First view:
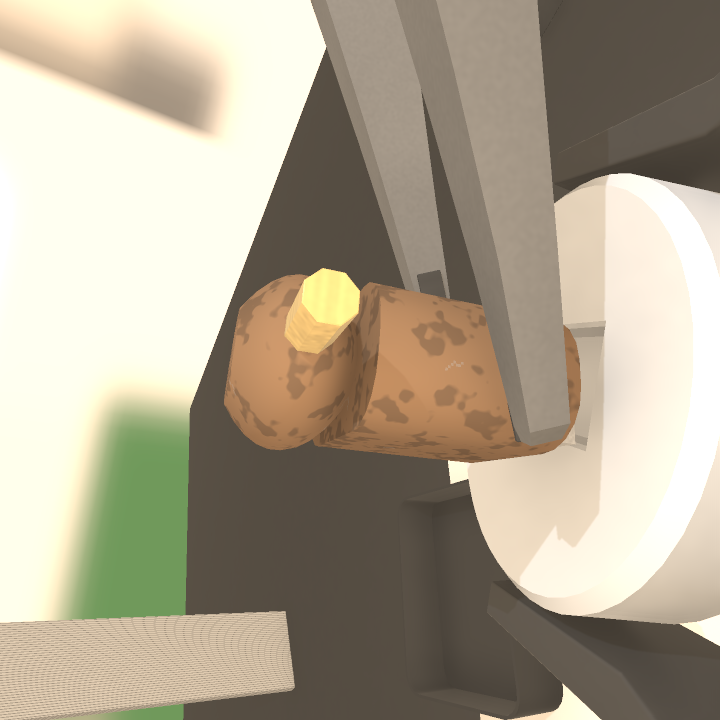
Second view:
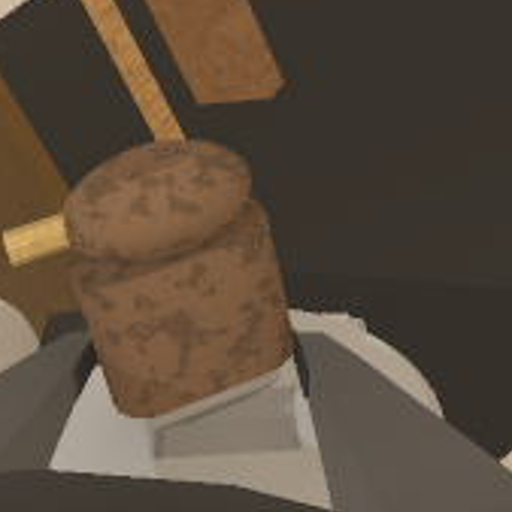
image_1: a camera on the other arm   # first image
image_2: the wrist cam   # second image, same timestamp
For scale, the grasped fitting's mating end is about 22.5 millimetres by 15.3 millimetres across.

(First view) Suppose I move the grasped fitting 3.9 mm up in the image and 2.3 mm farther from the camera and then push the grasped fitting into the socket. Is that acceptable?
Not yet. Swing the grasped fitting's back end 8° farther from the camera, pivoting on its leading end. Roll it 18° clockwise, as seen from its back end. Then make that move, and guide it straight in.
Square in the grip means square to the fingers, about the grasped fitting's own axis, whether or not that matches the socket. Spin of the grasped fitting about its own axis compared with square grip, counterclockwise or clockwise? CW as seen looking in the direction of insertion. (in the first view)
Counterclockwise
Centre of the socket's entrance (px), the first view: [548, 380]
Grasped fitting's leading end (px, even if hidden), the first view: [546, 404]
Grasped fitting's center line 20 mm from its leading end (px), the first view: [427, 386]
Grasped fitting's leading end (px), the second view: [212, 398]
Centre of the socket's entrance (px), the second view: [225, 417]
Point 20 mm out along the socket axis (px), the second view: [216, 319]
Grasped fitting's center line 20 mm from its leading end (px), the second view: [185, 304]
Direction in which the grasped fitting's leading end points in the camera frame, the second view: [0.21, 0.90, 0.38]
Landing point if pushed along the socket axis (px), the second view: [212, 403]
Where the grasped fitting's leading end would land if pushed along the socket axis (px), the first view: [552, 405]
